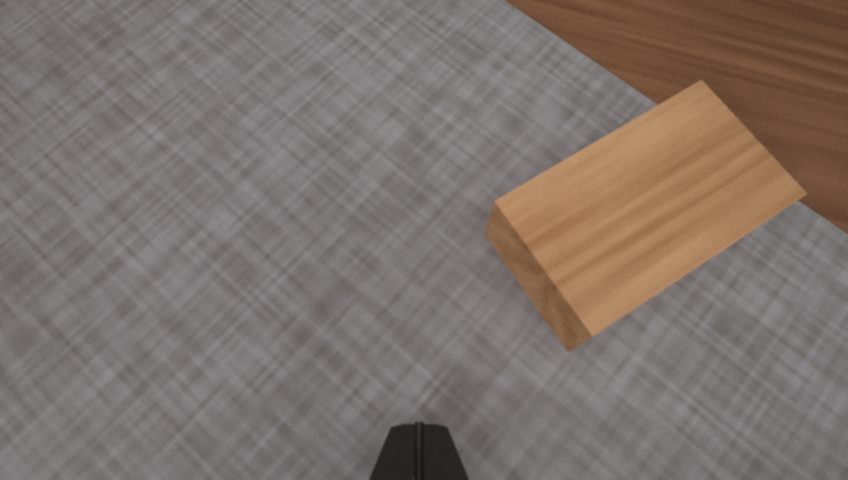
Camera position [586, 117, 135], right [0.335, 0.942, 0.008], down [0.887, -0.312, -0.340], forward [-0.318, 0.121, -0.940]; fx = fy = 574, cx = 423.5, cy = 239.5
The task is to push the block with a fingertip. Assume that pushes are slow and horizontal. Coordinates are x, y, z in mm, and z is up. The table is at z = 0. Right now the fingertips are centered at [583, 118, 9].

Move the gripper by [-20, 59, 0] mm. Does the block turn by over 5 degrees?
Yes

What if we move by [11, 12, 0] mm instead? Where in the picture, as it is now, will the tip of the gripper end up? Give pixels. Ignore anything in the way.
[494, 468]
